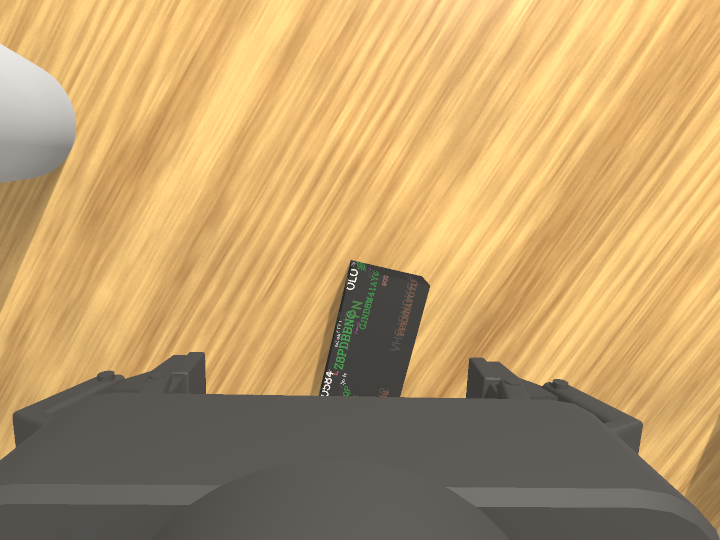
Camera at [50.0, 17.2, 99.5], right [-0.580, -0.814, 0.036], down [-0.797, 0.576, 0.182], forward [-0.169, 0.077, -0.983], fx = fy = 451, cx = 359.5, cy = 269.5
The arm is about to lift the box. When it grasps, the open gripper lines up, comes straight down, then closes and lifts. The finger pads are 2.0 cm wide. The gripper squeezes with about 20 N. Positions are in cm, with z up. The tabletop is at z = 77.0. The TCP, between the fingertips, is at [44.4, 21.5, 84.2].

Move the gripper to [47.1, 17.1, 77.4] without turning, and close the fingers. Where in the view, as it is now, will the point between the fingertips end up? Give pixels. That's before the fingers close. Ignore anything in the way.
[378, 234]

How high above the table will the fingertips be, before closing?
0.4 cm

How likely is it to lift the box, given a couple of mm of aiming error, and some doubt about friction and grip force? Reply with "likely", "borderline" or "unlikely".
unlikely
